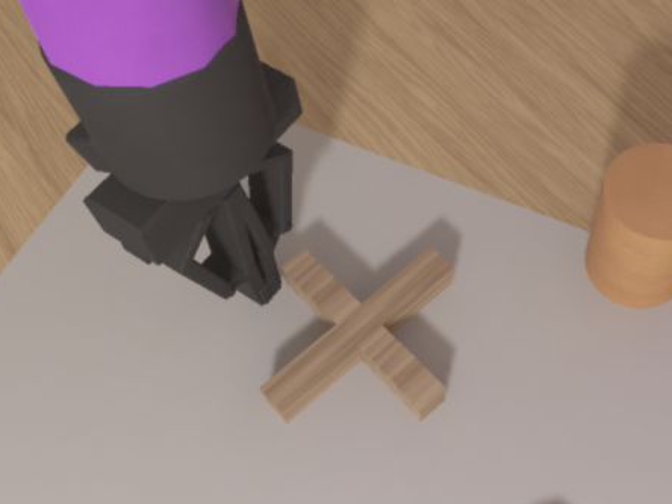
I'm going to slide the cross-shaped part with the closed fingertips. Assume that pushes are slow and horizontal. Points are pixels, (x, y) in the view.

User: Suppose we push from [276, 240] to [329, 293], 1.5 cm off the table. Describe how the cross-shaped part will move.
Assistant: It slides along with almost no turn.
